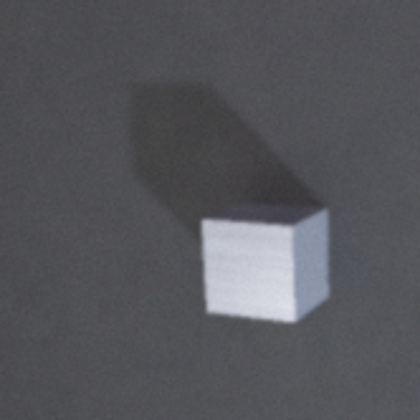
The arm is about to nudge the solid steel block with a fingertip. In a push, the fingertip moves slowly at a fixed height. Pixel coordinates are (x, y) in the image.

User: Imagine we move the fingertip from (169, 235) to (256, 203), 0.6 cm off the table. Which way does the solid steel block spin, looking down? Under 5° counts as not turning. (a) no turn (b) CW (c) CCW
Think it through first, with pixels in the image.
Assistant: In the image, it goes mostly right.
The center of mass is at (266, 259). Projected to the push's height, it's at (273, 255).
The push's line passes above the center of mass.
Pushing right, above the center of mass, turns it clockwise.
Answer: b
